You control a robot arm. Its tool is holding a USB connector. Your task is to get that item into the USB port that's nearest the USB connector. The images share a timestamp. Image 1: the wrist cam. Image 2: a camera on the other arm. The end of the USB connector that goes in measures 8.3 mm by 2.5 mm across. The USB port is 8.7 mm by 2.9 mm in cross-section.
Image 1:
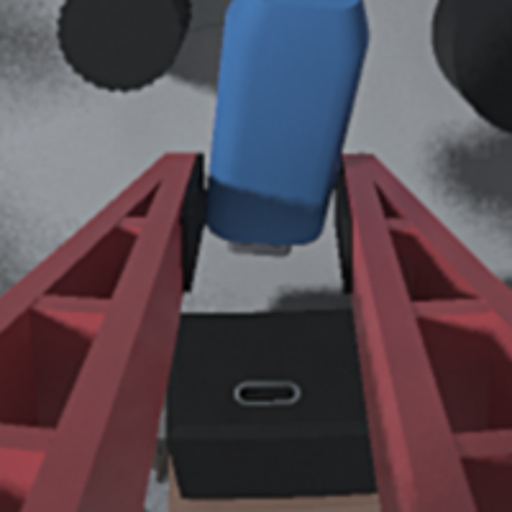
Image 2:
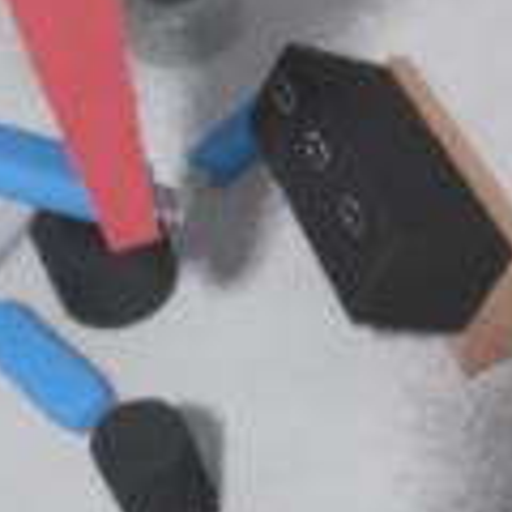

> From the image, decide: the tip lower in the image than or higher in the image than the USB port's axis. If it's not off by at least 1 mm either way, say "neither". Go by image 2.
lower

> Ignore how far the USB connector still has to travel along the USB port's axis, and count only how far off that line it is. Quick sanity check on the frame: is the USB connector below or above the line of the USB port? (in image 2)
Below

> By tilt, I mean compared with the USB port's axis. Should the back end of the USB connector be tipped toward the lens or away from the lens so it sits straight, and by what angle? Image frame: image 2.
Toward the lens, 5°

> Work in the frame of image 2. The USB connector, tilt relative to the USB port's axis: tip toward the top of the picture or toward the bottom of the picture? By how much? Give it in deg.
down, 4°

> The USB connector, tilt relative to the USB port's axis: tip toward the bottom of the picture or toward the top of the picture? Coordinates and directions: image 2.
down

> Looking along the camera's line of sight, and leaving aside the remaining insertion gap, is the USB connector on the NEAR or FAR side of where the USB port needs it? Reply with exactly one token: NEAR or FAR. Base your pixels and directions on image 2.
FAR
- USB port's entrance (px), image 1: [267, 393]
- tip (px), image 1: [258, 248]
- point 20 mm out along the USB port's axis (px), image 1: [264, 334]
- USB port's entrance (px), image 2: [352, 214]
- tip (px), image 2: [182, 205]
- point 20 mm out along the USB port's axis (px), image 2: [266, 200]
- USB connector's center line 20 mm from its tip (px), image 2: [82, 181]
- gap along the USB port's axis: 36.5 mm
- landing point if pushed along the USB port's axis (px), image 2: [343, 230]
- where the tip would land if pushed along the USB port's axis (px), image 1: [264, 370]

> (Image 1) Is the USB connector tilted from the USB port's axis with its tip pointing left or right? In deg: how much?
left, 7°

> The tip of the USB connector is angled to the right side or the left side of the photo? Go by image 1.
It is angled to the left side.

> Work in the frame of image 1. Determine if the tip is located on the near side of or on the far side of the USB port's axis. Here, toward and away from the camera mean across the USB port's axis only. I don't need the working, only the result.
far side

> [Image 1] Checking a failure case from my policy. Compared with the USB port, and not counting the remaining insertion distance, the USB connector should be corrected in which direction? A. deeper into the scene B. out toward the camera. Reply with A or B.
B
